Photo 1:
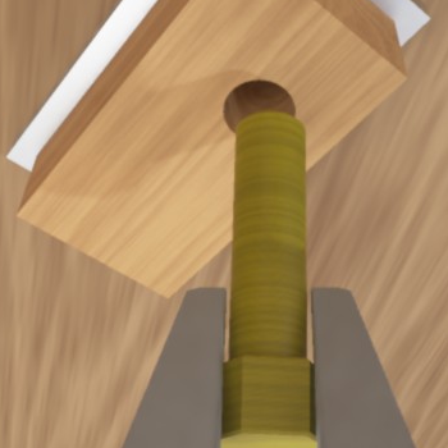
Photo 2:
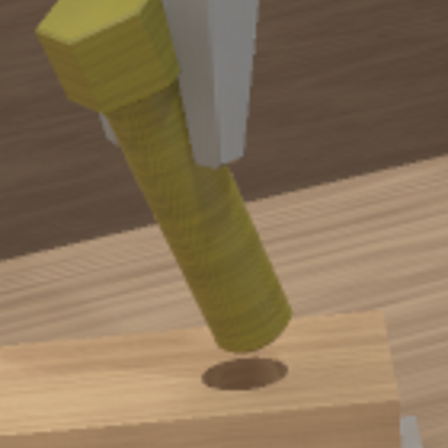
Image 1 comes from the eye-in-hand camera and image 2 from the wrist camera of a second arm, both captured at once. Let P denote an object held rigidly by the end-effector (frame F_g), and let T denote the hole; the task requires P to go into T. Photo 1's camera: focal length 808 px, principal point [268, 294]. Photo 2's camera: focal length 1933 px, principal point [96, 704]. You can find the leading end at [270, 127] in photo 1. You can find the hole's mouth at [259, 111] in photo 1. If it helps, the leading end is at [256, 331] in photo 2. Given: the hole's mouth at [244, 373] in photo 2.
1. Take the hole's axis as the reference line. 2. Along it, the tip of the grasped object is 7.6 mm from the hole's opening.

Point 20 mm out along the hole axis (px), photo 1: [258, 171]
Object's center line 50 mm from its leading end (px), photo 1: [267, 372]
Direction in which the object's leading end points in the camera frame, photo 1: [0.01, -0.92, 0.39]
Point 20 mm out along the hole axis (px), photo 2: [234, 259]
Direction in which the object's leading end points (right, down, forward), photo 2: [0.42, 0.65, 0.63]
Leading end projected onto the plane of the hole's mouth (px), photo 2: [259, 374]
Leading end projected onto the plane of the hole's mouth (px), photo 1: [270, 105]

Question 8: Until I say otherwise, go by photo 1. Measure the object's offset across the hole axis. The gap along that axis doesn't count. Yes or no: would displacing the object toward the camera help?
No

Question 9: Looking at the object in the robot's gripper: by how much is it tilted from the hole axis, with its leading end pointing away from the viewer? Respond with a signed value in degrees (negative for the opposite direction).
-22

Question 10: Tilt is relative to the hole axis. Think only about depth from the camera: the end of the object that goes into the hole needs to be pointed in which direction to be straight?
Away from the camera

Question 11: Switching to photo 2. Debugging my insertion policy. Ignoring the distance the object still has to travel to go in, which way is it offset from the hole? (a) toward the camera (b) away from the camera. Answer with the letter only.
a

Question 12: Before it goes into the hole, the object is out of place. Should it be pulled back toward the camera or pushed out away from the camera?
Pushed out
